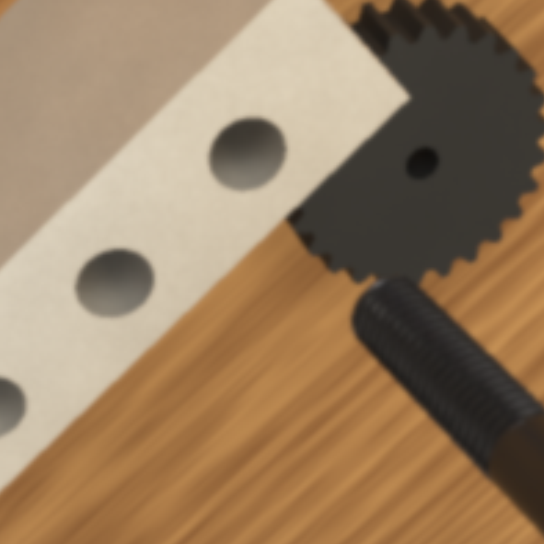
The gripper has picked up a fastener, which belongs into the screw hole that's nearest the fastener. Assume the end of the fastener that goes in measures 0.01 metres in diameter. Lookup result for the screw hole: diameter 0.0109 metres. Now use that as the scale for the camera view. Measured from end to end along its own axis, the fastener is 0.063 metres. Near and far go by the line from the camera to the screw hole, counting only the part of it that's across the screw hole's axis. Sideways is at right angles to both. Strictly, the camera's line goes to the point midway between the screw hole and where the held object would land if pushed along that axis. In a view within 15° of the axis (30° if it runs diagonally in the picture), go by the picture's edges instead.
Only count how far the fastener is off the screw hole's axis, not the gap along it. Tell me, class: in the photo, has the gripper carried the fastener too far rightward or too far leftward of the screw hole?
It has carried it too far rightward.
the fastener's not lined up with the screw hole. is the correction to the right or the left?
to the left
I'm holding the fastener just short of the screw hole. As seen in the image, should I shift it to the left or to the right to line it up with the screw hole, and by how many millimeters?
To the left, 3 mm
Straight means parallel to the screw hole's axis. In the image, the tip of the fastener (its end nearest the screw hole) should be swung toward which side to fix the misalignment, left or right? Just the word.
right
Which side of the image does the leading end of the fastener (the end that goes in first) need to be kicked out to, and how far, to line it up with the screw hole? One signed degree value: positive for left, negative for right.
-6°
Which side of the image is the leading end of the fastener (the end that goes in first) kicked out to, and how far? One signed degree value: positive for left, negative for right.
6°
